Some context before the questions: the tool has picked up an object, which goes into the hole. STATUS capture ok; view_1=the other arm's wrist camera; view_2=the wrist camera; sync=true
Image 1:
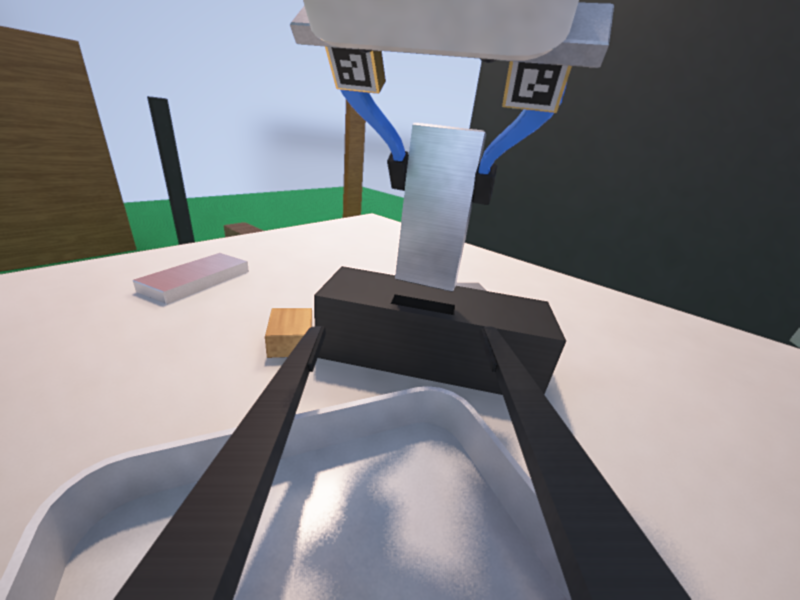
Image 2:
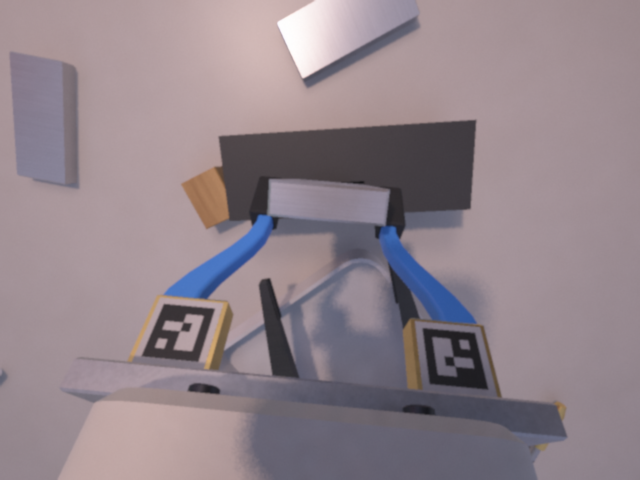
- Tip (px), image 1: (425, 283)
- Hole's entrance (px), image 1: (423, 304)
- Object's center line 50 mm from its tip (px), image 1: (441, 179)
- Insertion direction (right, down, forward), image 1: [-0.11, 0.87, 0.48]
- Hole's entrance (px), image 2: (332, 194)
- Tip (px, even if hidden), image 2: (330, 191)
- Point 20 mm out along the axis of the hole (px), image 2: (332, 199)
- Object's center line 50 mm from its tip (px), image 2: (328, 198)
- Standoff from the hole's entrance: 11.0 mm
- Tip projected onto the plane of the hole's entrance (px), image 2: (330, 189)
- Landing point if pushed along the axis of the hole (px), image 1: (422, 302)

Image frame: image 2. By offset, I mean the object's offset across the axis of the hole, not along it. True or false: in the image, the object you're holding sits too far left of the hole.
True

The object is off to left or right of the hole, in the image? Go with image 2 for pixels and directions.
Left

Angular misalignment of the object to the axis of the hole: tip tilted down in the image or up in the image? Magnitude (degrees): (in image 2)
Down, 3°

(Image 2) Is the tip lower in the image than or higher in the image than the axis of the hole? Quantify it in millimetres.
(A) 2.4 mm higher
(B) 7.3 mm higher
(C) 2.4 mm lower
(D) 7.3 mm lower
A

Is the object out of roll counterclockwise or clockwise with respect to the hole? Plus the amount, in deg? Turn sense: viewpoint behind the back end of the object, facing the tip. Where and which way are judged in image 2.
Clockwise, 8°

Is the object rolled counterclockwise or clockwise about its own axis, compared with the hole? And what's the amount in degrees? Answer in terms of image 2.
Clockwise, 8°
